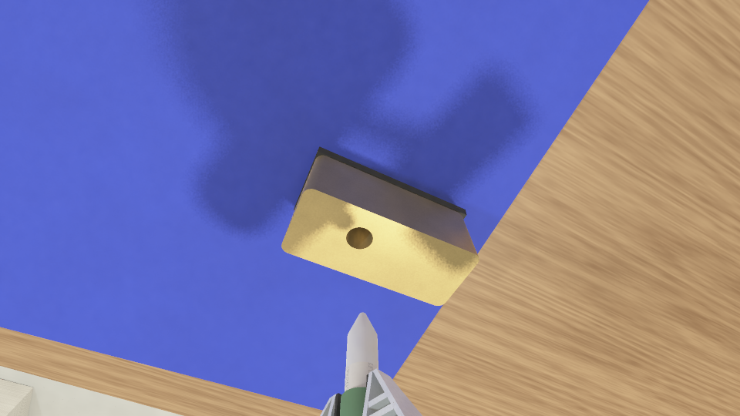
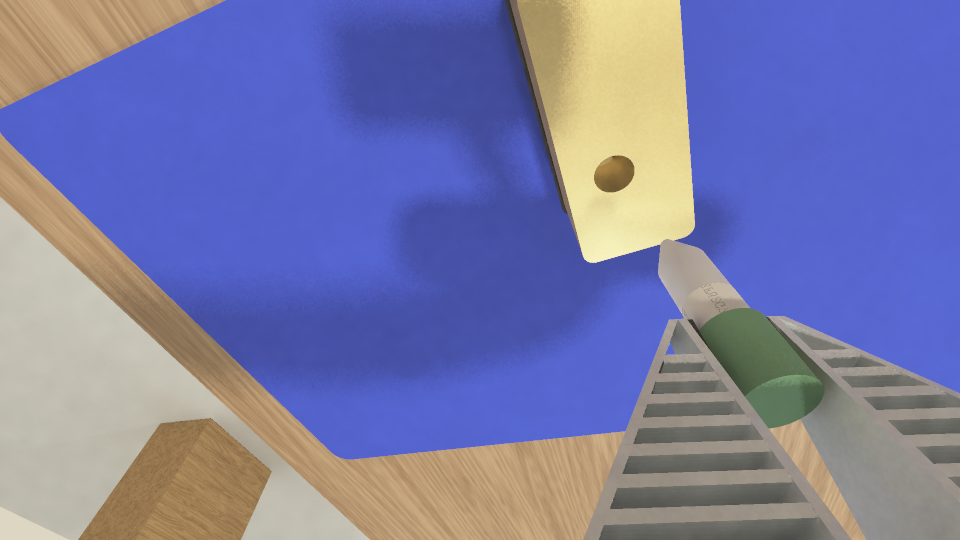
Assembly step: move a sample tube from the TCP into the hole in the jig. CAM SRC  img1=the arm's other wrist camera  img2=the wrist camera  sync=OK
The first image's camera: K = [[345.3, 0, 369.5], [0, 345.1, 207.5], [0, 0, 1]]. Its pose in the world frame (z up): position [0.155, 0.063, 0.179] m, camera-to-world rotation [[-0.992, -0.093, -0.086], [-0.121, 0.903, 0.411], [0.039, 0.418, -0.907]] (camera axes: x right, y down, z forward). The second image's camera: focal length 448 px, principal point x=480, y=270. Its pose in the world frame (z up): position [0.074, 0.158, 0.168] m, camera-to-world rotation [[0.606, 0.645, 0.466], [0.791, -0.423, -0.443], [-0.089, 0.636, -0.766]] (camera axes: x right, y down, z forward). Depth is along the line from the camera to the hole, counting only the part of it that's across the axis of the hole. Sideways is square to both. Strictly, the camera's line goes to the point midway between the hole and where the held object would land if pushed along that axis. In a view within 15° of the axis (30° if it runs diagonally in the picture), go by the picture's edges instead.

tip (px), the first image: x=362, y=314
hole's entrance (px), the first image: x=359, y=238
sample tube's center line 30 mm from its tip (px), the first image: x=361, y=399
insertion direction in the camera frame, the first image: [0.01, -0.52, 0.86]
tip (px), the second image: x=666, y=243
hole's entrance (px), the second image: x=614, y=174
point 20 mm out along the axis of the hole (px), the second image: x=633, y=206
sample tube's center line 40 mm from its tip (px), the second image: x=764, y=381
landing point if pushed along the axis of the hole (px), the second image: x=615, y=163
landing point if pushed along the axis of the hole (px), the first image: x=365, y=242
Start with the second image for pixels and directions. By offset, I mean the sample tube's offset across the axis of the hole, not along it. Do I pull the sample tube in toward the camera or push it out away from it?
Push it out away from the camera, 2.9 mm.
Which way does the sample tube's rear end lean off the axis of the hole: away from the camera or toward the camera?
toward
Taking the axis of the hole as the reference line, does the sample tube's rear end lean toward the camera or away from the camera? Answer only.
toward
